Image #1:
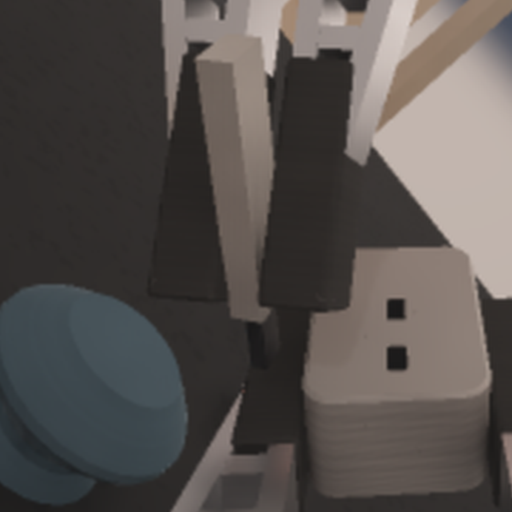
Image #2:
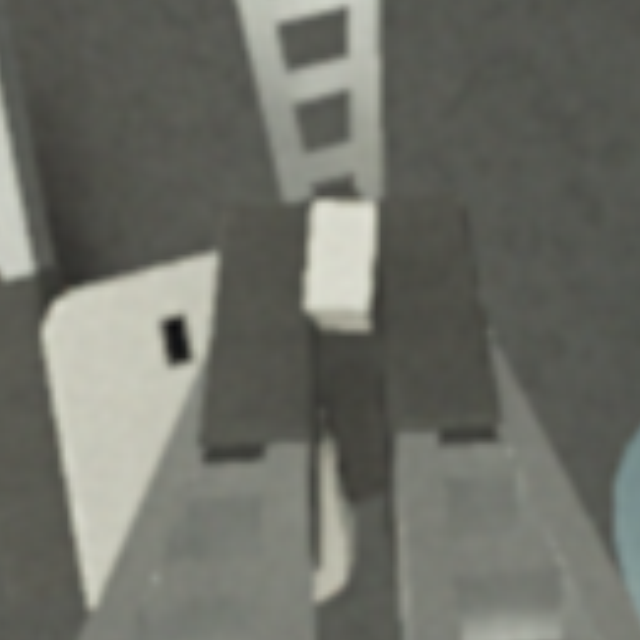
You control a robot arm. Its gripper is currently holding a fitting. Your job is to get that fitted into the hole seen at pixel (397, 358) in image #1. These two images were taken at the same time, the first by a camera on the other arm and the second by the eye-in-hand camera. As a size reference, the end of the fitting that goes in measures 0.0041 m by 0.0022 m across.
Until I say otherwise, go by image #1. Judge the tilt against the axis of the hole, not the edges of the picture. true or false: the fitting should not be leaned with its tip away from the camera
true
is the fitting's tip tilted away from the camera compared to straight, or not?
yes
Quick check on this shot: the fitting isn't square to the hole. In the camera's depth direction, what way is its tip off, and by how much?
Away from the camera, 3°
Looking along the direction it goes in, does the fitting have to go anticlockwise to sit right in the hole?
Yes
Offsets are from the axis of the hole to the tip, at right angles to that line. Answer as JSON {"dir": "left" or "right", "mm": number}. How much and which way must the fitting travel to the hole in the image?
{"dir": "right", "mm": 16.0}
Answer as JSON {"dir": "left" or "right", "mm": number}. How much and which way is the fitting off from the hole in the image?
{"dir": "left", "mm": 16.0}
